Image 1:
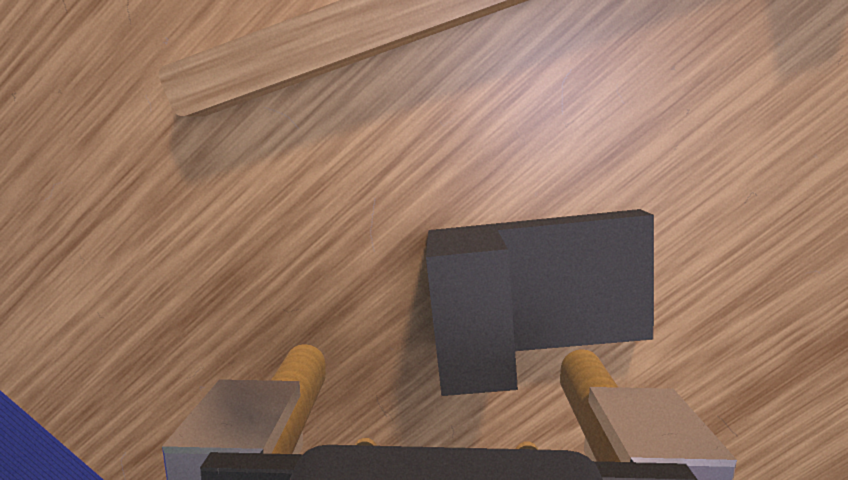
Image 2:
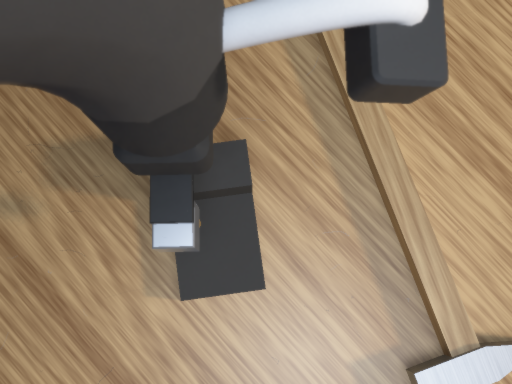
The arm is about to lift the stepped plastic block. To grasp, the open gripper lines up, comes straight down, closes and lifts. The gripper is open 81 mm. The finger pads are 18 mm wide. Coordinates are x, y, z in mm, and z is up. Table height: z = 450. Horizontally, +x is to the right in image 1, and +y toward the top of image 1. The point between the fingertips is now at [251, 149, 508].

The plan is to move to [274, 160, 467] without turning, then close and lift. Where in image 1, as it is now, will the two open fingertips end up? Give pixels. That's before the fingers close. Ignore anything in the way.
[401, 295] and [593, 298]

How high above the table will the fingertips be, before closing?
17 mm

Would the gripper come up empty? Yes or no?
No

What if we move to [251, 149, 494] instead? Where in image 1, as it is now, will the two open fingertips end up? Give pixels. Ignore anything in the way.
[334, 347] and [549, 351]

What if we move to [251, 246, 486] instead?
[327, 79] and [562, 79]

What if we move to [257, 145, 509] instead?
[344, 378] and [578, 382]

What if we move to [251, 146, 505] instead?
[328, 368] and [556, 372]

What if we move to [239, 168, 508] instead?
[289, 313] and [527, 317]

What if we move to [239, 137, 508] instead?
[297, 395] and [524, 400]

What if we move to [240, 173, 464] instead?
[321, 262] and [511, 265]
